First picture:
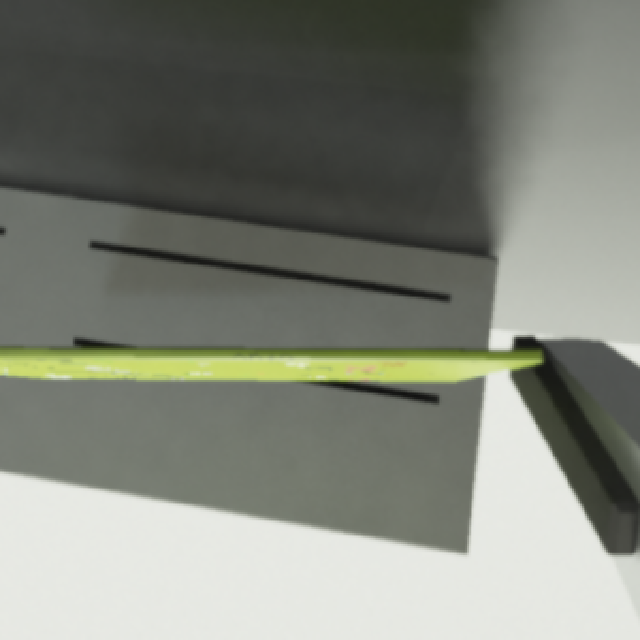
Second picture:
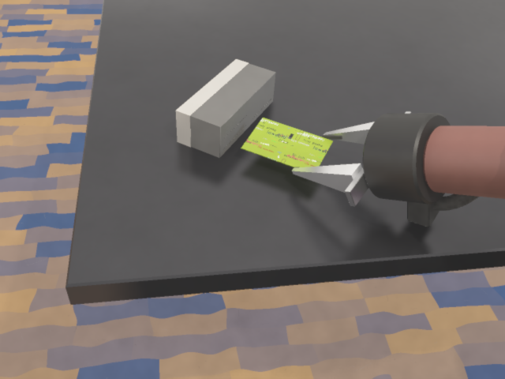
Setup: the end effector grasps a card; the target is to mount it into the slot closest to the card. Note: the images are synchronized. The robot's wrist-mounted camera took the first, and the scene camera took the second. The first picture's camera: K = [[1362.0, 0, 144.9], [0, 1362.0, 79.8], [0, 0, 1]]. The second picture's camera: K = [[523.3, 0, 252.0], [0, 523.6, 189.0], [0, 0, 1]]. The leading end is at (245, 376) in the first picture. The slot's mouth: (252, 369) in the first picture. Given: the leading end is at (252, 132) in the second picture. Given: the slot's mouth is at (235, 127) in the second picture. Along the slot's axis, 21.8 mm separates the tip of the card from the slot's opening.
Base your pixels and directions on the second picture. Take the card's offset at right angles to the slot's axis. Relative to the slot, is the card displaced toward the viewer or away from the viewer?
Toward the viewer

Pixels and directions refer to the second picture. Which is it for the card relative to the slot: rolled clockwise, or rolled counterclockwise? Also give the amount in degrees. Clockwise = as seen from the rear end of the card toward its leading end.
counterclockwise, 9°

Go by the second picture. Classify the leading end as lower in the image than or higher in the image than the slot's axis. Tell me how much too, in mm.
higher, 0.9 mm

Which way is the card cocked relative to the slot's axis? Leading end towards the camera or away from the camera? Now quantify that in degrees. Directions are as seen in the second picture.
towards, 1°

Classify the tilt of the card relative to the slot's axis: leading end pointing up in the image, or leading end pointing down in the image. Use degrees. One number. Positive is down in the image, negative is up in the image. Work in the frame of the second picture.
1

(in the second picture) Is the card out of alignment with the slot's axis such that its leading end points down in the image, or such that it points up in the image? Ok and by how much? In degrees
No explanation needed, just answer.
down, 1°
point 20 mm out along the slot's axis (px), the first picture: (246, 366)
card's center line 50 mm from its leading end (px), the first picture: (205, 366)
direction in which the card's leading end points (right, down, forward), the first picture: [0.15, 0.23, 0.96]
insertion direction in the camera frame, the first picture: [0.12, 0.23, 0.97]
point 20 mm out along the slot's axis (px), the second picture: (250, 132)
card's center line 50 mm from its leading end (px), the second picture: (293, 146)
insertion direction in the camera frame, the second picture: [-0.88, -0.36, 0.31]
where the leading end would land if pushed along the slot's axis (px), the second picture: (235, 126)
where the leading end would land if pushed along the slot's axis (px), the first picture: (252, 378)

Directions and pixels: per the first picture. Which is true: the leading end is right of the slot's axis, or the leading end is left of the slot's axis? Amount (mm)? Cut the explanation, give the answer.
left, 0.1 mm
